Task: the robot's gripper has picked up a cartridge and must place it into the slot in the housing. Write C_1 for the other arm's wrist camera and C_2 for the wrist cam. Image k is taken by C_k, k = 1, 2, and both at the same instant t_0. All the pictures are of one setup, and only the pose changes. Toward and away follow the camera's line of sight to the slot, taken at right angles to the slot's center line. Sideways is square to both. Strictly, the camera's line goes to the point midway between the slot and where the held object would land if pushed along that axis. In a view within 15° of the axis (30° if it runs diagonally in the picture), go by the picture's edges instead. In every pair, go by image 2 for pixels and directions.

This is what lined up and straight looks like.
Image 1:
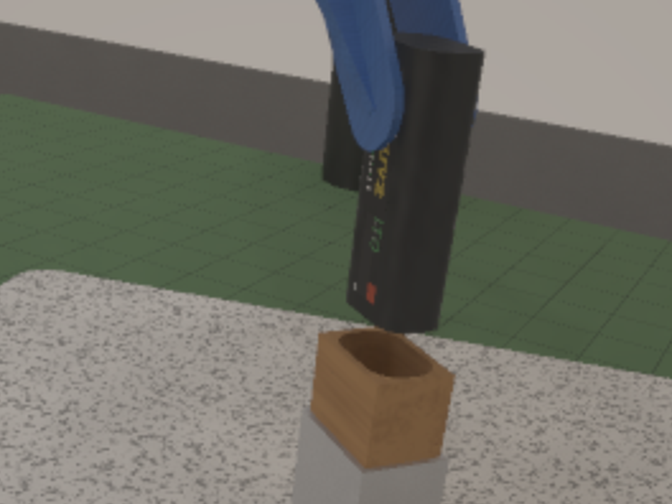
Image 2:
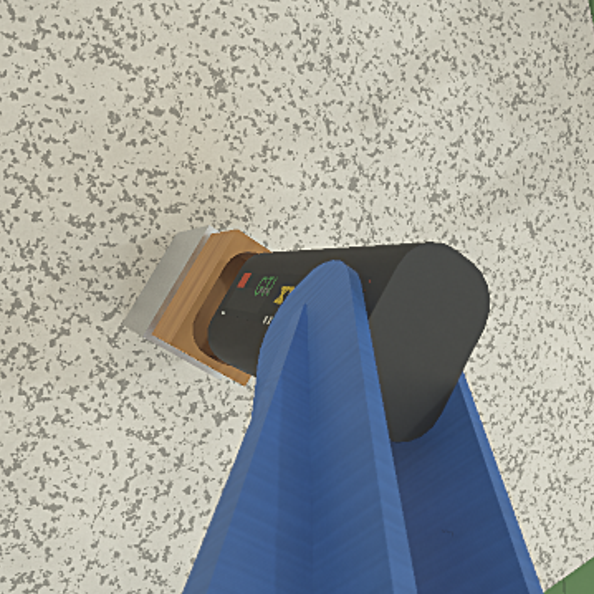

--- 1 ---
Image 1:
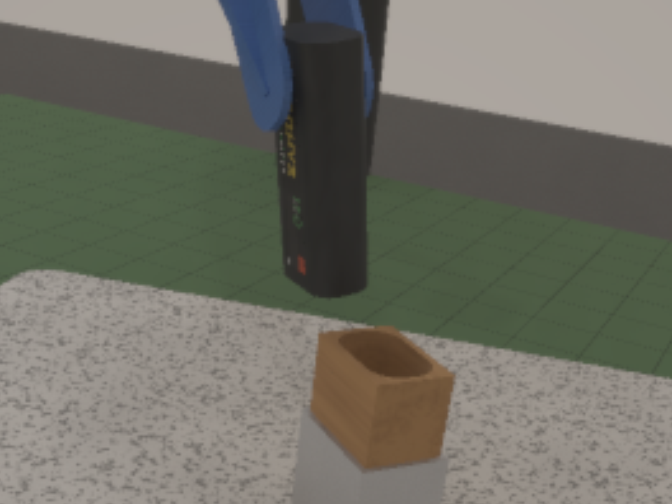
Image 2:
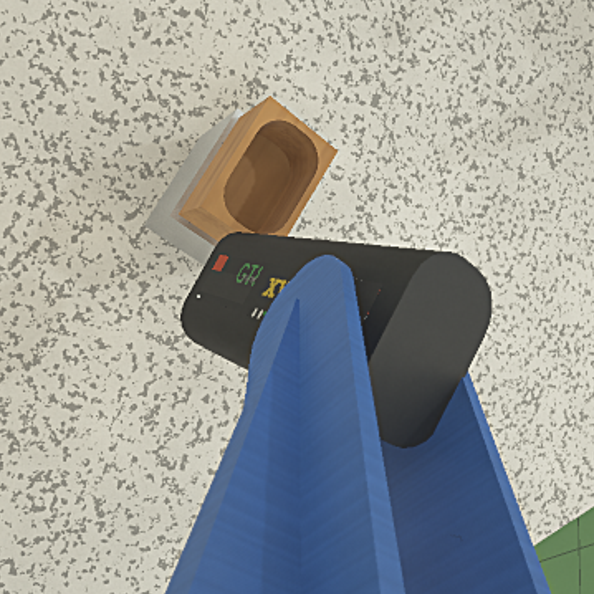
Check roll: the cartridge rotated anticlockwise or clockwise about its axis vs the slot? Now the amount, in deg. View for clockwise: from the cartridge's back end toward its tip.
2.5° anticlockwise
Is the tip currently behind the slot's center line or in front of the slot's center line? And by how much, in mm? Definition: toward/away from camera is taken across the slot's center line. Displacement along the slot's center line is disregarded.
19.1 mm in front

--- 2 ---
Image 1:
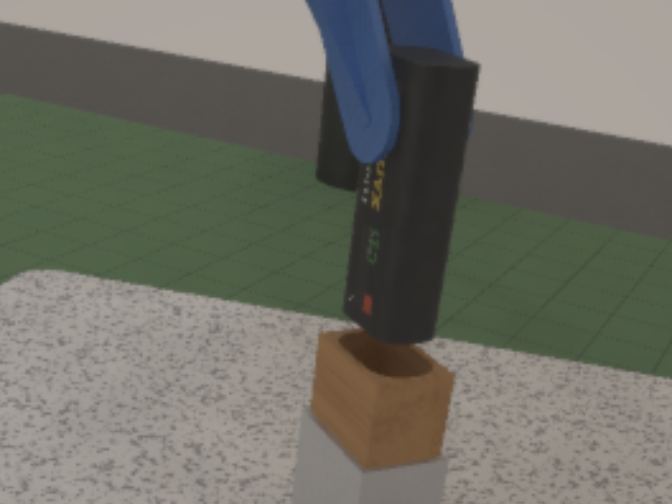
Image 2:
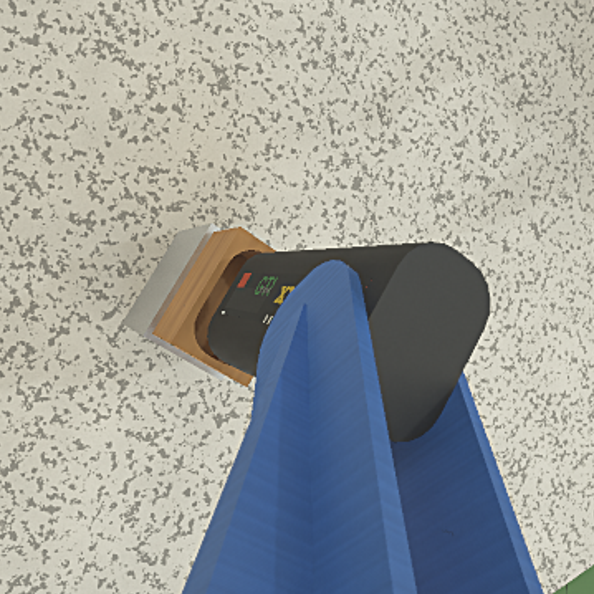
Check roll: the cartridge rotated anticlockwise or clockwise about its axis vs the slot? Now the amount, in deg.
0.0°
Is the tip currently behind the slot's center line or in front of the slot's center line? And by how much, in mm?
0.4 mm behind

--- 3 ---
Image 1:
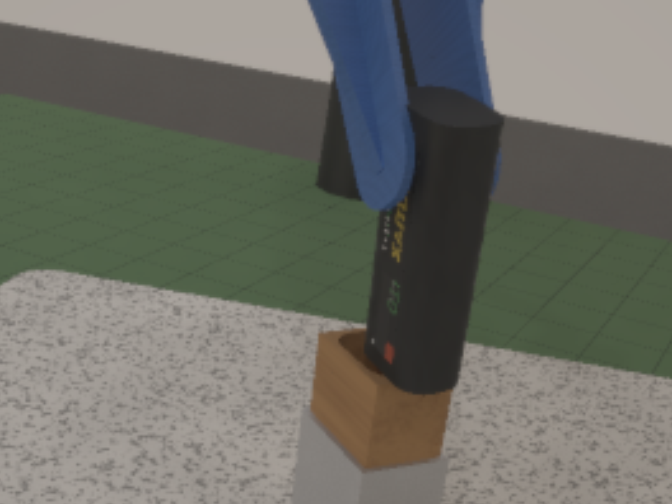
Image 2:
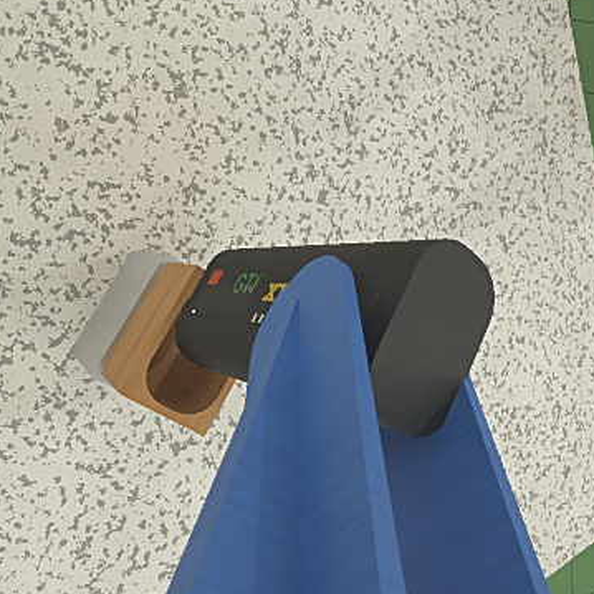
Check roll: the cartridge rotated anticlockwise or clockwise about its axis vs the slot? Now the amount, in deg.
0.0°
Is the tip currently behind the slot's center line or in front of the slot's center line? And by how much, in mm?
0.9 mm behind

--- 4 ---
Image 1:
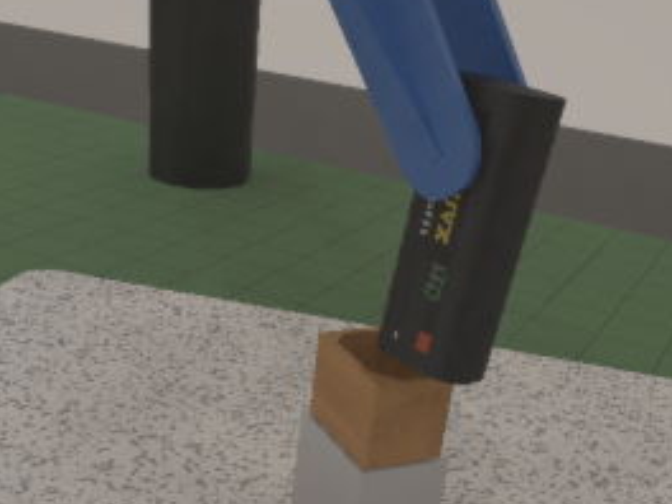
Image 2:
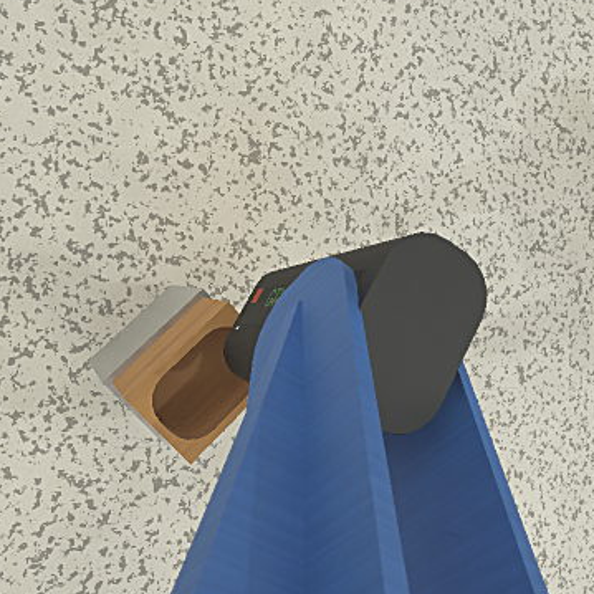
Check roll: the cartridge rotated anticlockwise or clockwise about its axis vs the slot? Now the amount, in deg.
16.7° anticlockwise
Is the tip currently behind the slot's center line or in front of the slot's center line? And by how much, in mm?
7.3 mm behind

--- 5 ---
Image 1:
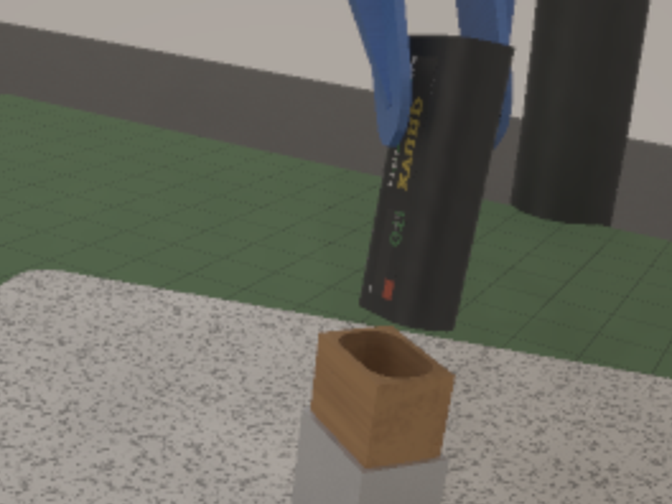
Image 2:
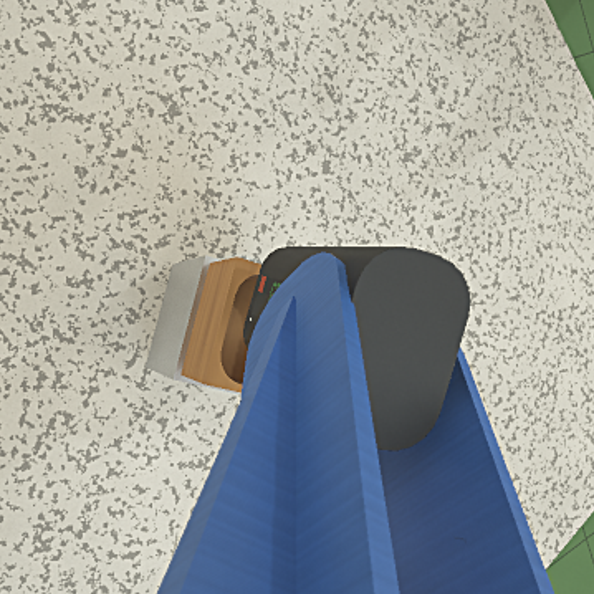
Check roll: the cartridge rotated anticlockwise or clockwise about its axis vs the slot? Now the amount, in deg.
0.1° anticlockwise
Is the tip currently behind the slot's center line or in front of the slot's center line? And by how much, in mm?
1.1 mm behind
